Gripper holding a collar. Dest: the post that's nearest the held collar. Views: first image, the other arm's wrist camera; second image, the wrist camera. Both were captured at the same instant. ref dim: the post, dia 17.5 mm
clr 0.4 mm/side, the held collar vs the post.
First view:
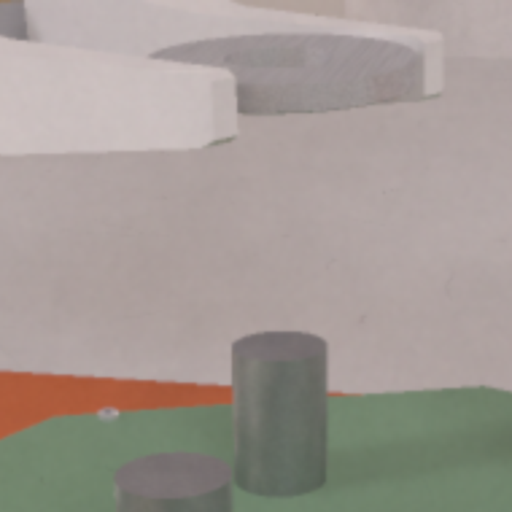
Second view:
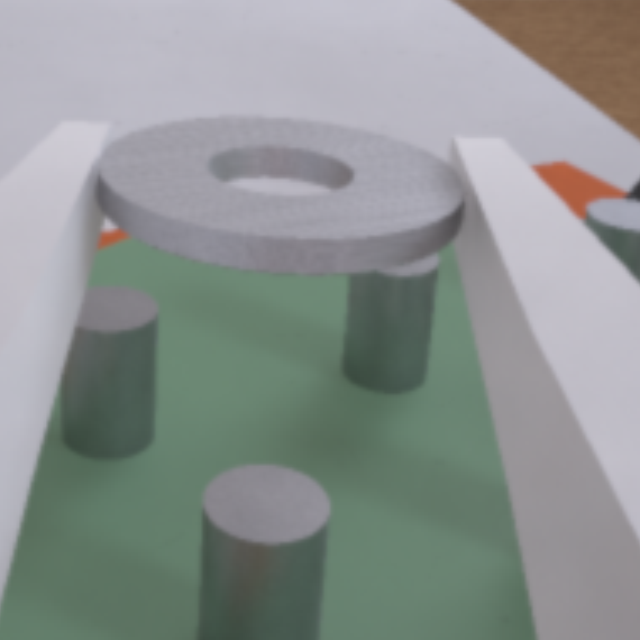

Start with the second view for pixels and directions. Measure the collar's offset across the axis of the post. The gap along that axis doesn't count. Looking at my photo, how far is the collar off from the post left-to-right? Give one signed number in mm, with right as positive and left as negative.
-1 mm
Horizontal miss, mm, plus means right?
-1 mm
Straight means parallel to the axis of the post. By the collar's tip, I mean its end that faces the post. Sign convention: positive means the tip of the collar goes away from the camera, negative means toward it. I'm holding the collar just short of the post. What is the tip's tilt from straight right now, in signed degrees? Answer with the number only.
-2
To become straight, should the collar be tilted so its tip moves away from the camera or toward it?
It should be tilted so its tip moves away from the camera.
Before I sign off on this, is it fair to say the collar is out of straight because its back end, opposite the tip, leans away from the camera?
Yes
